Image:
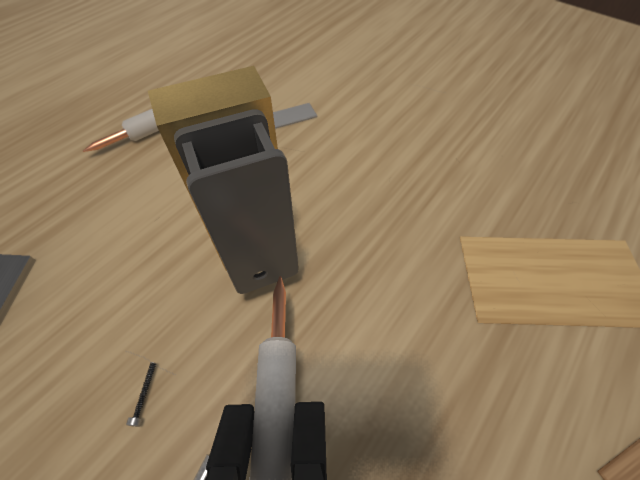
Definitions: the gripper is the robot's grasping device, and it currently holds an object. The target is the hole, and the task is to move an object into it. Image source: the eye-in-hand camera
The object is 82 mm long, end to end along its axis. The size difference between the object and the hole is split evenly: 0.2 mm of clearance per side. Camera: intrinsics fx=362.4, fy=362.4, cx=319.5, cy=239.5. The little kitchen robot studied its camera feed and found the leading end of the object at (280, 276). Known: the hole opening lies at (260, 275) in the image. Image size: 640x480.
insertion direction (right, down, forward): [-0.38, -0.78, 0.50]

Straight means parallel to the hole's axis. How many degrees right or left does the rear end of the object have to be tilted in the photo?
21° right.

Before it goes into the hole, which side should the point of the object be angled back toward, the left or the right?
It should be angled back toward the left.

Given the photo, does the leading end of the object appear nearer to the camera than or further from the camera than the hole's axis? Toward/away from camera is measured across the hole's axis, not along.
nearer
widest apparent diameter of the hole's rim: 13 px
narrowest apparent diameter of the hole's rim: 6 px
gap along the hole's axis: 7 mm
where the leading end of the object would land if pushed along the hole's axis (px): (274, 262)

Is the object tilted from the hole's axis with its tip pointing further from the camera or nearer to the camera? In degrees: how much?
further, 4°

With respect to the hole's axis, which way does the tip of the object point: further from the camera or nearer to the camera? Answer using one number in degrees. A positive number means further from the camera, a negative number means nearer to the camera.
4
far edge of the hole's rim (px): (261, 278)
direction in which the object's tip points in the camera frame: [-0.03, -0.81, 0.58]
